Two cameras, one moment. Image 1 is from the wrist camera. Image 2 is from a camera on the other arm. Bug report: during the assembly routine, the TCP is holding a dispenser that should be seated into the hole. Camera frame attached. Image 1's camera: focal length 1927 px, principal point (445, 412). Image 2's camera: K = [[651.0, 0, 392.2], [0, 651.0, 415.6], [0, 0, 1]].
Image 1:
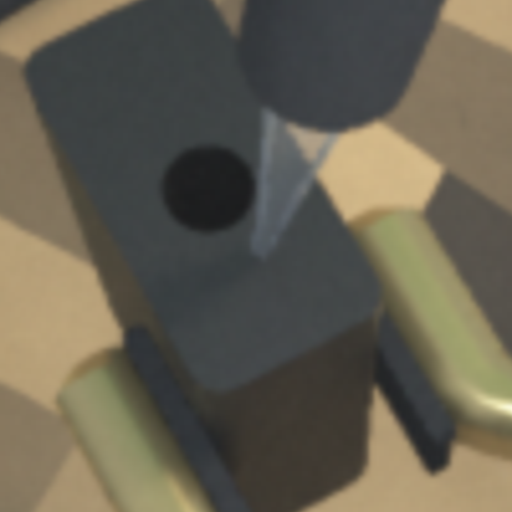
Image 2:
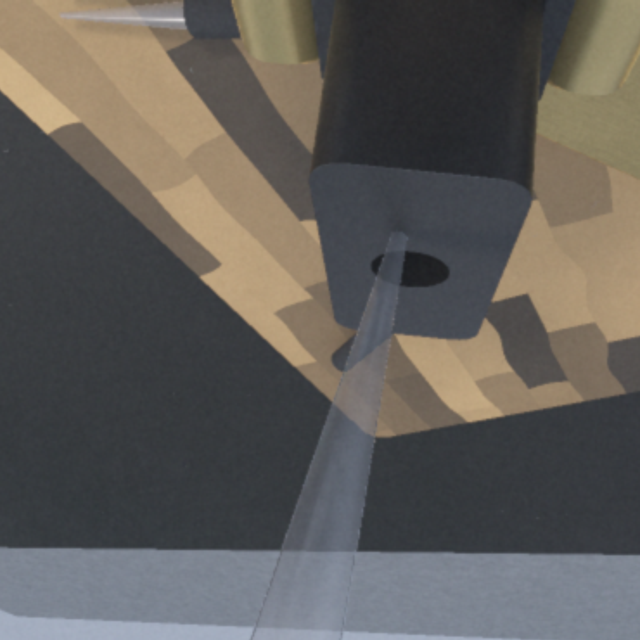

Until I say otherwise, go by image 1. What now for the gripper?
Swing the dispenser's back end 8° to the left, pivoting on its tip. Move the dispenser 3 mm to the left and 6 mm away from the viewer. Then guide it straight in.
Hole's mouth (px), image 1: (208, 188)
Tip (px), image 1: (261, 250)
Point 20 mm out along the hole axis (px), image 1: (190, 83)
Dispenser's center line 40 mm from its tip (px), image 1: (333, 27)
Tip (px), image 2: (399, 236)
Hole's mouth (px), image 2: (410, 270)
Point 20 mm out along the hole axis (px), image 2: (387, 485)
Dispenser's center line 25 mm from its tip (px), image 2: (323, 534)
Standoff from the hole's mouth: 0 mm
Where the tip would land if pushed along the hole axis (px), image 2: (399, 233)
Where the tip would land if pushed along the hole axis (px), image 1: (261, 251)

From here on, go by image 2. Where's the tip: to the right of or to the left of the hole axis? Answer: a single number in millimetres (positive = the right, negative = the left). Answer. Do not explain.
-1
